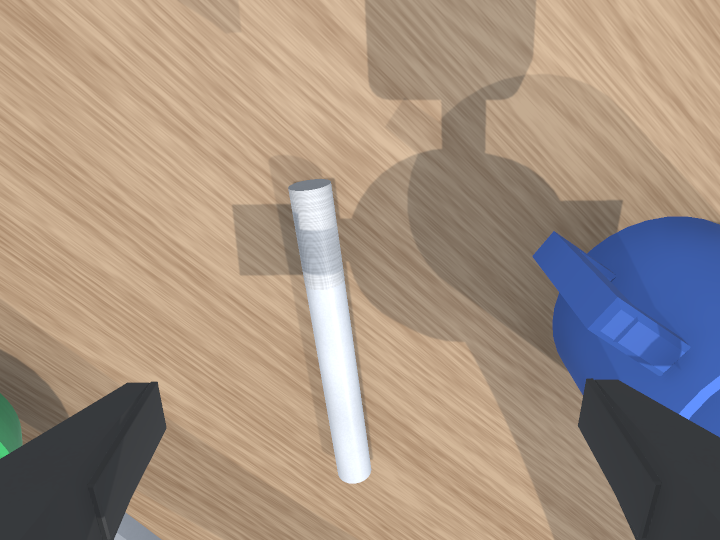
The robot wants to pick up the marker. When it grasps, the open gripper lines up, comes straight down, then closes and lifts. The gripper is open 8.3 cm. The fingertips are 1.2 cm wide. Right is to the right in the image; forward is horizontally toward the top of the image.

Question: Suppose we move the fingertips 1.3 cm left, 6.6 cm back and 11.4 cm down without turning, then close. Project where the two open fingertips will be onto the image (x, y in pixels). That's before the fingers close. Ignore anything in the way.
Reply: [243, 364] and [431, 363]

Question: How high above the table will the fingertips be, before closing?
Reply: 0.5 cm

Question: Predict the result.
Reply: It's held firmly, and lifts cleanly.
